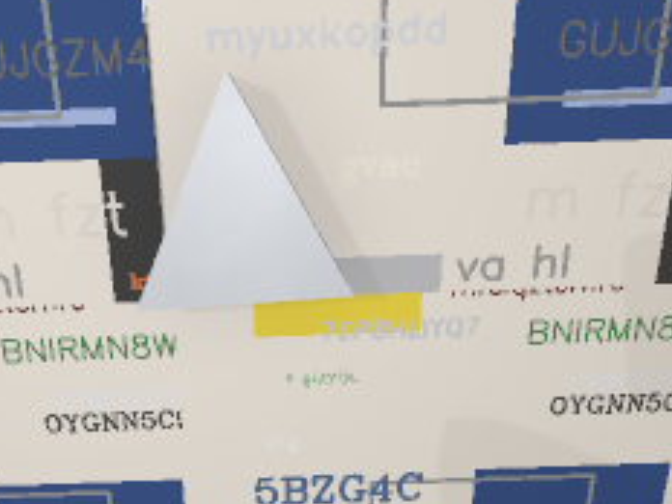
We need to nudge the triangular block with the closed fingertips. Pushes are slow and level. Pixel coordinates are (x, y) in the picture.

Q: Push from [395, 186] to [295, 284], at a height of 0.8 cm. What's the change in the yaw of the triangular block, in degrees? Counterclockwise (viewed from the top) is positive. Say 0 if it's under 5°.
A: -46
